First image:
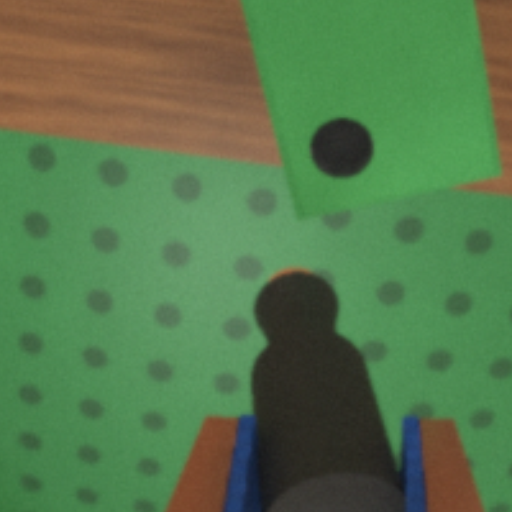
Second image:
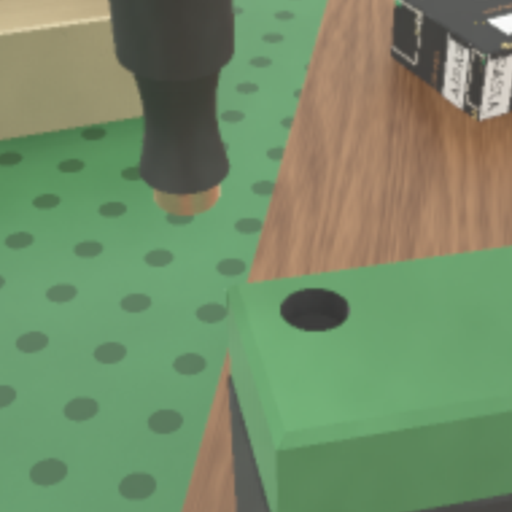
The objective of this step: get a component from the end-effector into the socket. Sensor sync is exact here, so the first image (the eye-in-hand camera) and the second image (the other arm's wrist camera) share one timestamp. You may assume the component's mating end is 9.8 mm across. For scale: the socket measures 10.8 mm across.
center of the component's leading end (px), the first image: [293, 293]
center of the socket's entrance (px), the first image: [342, 148]
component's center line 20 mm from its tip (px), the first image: [306, 363]
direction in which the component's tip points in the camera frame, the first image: [-0.16, -0.32, 0.93]
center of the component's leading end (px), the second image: [186, 196]
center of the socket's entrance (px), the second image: [315, 309]
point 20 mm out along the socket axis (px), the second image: [317, 195]
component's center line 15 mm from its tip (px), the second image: [179, 106]
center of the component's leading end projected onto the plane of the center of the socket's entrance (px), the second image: [193, 277]
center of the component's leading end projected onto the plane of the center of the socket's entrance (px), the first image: [294, 251]
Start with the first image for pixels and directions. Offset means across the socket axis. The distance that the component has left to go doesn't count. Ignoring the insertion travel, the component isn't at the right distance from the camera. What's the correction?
Bring it closer to the camera.
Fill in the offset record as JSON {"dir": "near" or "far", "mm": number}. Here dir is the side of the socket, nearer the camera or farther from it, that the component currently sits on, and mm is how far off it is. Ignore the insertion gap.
{"dir": "far", "mm": 18.7}
